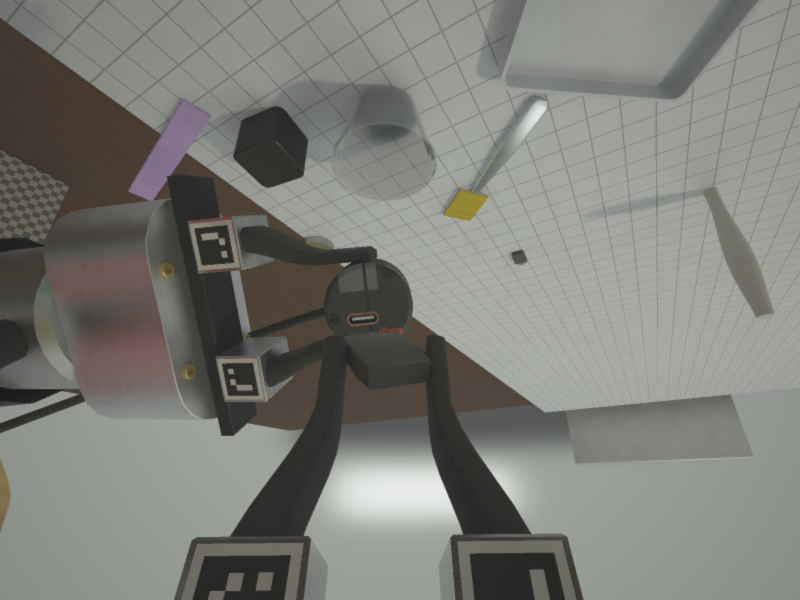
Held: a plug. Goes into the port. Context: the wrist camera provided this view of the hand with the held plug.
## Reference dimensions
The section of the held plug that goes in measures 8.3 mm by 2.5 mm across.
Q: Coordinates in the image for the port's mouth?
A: (363, 318)
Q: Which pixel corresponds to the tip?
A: (363, 336)
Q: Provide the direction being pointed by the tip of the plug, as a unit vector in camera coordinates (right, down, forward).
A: [-0.33, -0.17, 0.93]
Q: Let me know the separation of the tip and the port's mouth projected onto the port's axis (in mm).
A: 14.9
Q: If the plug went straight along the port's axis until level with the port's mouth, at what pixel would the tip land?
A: (367, 322)
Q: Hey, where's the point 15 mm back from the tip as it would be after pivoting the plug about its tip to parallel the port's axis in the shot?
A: (359, 356)
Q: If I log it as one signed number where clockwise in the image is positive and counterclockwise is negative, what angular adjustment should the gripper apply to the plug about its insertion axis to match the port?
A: -6.1°
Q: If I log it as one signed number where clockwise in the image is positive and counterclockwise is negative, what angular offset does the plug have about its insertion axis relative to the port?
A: 6.1°
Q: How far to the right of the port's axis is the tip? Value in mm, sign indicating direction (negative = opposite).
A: 1.5
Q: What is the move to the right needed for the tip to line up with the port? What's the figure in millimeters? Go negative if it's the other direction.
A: -1.5
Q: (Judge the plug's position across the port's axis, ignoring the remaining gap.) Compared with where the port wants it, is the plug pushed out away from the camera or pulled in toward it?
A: Pushed out
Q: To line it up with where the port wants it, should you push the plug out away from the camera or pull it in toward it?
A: Pull in
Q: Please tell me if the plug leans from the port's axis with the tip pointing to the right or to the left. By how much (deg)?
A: 17.3° left
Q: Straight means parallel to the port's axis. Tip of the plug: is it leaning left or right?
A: Left.
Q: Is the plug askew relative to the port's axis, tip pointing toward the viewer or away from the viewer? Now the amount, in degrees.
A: 6.6° away
